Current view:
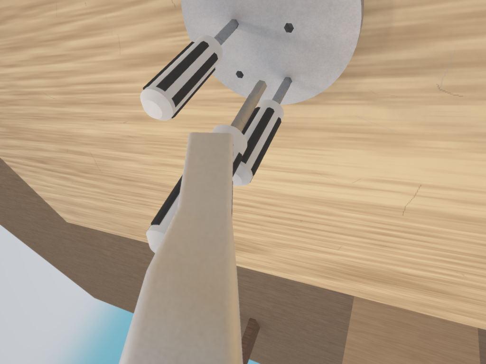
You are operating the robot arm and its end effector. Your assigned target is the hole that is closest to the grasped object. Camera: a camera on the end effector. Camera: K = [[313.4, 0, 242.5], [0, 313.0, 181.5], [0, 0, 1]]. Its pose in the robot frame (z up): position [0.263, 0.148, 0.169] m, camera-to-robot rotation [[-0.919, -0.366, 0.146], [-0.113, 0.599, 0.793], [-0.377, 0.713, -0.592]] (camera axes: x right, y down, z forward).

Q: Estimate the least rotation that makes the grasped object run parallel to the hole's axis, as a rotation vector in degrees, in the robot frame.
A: [3, 1, 0]
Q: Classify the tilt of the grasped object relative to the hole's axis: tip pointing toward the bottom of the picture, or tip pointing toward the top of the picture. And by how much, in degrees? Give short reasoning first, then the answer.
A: Tip at (262, 84)
30 mm back along its center line: (236, 127)
If it were straight, that would be at (236, 124)
The difference has a component of 2.8 px toward the bottom of the picture
At about 1.96 px/mm, that's 2.8 / 1.96 = 1.4 mm
Its back end leans asin(1.4 / 30) = 3° that way, so its tip points toward the top of the picture
Answer: up, 3°
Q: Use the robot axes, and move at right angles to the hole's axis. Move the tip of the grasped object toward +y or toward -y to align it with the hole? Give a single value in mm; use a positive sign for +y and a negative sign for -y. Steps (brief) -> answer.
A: Move to the right ≈ -1.1 mm, along [-0.99, -0.12, 0.00]
Move toward the bottom of the picture ≈ -7.3 mm, along [-0.12, 0.99, 0.00]
y: -1.1 × -0.12 + -7.3 × 0.99 = -7.1 mm
Answer: -7.1
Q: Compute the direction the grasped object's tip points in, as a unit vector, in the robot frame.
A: [0.01, -0.05, -1.00]
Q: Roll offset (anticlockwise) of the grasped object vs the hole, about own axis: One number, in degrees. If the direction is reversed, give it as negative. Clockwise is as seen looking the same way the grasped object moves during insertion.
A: -9
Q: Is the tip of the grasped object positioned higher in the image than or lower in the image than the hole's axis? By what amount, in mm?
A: lower, 7.3 mm
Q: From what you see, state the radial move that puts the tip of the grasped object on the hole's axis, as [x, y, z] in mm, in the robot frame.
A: [2.0, -7.1, 0.0]
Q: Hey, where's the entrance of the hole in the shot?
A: (288, 27)
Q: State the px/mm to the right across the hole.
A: 1.9
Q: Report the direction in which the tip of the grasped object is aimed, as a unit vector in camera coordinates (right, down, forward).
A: [0.37, -0.74, 0.56]
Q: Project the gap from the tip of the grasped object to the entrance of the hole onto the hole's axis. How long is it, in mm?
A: 42.4 mm
